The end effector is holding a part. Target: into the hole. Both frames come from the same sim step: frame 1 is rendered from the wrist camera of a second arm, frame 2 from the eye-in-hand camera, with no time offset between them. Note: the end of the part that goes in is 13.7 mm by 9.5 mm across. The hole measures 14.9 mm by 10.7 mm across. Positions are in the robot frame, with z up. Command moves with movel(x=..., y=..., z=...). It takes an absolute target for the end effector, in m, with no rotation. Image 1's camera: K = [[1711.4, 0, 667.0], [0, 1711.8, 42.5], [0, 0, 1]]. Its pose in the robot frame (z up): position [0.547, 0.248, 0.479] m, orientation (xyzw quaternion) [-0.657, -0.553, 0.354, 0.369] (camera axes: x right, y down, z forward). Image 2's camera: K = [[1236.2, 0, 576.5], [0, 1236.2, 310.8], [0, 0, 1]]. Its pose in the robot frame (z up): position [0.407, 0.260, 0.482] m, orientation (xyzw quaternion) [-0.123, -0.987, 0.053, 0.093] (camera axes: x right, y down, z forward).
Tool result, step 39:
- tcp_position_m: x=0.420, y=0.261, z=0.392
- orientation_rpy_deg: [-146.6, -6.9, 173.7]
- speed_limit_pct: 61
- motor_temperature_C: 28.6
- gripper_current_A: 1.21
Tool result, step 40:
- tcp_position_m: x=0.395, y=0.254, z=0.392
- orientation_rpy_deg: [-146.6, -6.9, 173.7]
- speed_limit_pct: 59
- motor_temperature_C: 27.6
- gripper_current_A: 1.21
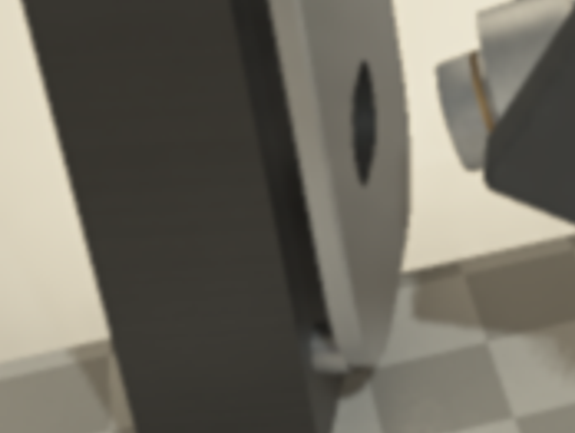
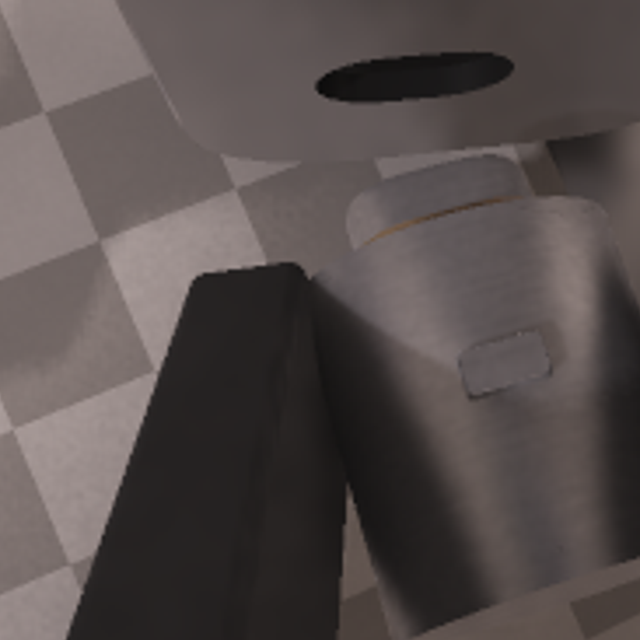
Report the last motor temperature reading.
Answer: 27.6 C
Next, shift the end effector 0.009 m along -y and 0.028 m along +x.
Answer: movel(x=0.423, y=0.245, z=0.392)
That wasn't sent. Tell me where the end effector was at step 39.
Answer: x=0.420, y=0.261, z=0.392
